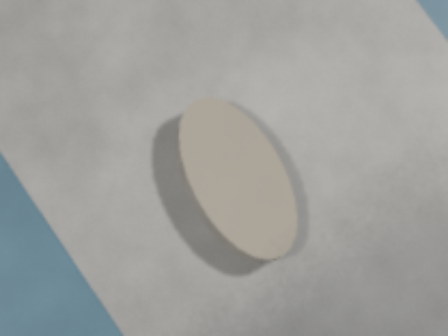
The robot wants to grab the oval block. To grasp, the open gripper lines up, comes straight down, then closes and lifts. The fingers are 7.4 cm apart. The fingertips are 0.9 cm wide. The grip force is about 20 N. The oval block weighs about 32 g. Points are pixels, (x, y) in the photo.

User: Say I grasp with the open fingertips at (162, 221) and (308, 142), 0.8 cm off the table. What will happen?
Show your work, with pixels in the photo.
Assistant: Way in: clear.
The fingers overlap it by 0.6 cm from their tips.
Width at the pads: 4.0 cm
Once gripped, the pads press on it head-on.
Weight: about 32 g
Center of mass: (234, 180), 0.1 cm horizontally from the middle of where it's gripped
The pads can hold that.
Answer: It's held firmly, and lifts cleanly.
